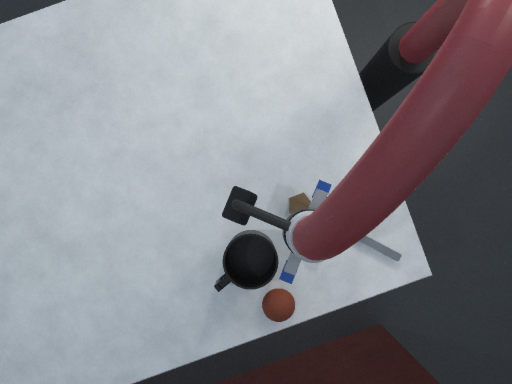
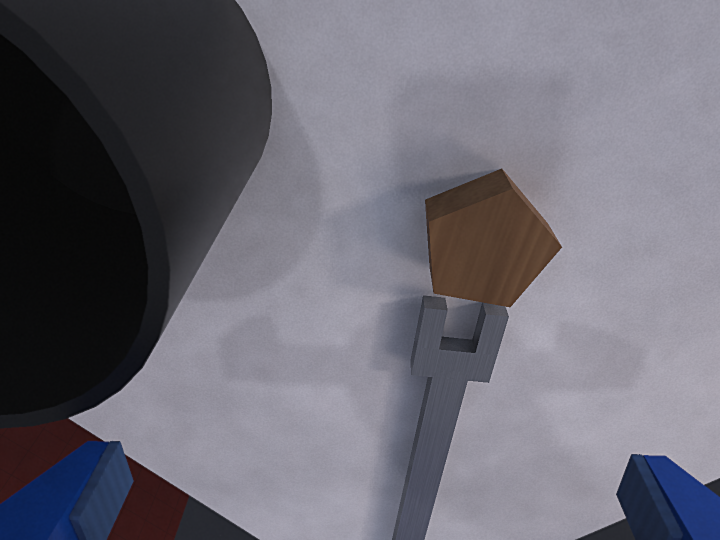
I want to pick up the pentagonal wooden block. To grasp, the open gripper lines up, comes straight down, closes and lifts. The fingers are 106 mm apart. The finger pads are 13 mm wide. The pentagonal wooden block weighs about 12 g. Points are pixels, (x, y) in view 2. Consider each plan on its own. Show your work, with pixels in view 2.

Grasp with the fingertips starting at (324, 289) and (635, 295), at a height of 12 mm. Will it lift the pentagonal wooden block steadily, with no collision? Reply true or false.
Way in: clear.
The fingers overlap it by 5 mm from their tips.
Width at the pads: 30 mm
Once gripped, the pads press on it about 20° from head-on.
Weight: about 12 g
Center of mass: (484, 241), 16 mm horizontally from the middle of where it's gripped
The pads can hold that.
Answer: true

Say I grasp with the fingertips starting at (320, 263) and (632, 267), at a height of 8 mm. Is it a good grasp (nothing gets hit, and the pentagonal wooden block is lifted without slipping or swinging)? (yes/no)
Way in: clear.
The fingers overlap it by 9 mm from their tips.
Width at the pads: 36 mm
Once gripped, the pads press on it about 20° from head-on.
Weight: about 12 g
Center of mass: (484, 241), 10 mm horizontally from the middle of where it's gripped
The pads can hold that.
Answer: yes

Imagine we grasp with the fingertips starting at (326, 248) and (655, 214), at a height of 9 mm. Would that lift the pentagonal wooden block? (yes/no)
Way in: clear.
The fingers overlap it by 8 mm from their tips.
Width at the pads: 40 mm
Once gripped, the pads press on it head-on.
Weight: about 12 g
Center of mass: (484, 241), 4 mm horizontally from the middle of where it's gripped
The pads can hold that.
Answer: yes

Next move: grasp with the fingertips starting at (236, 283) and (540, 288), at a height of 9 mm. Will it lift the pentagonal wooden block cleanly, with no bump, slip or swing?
Way in: clear.
The fingers overlap it by 8 mm from their tips.
They only catch its edge, so the first finger pushes it aside.
Answer: No.

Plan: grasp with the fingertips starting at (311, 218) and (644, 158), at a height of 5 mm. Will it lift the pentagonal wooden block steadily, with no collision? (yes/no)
Way in: clear.
The fingers overlap it by 12 mm from their tips.
Width at the pads: 31 mm
Once gripped, the pads press on it about 20° from head-on.
Weight: about 12 g
Center of mass: (484, 241), 16 mm horizontally from the middle of where it's gripped
The pads can hold that.
Answer: yes
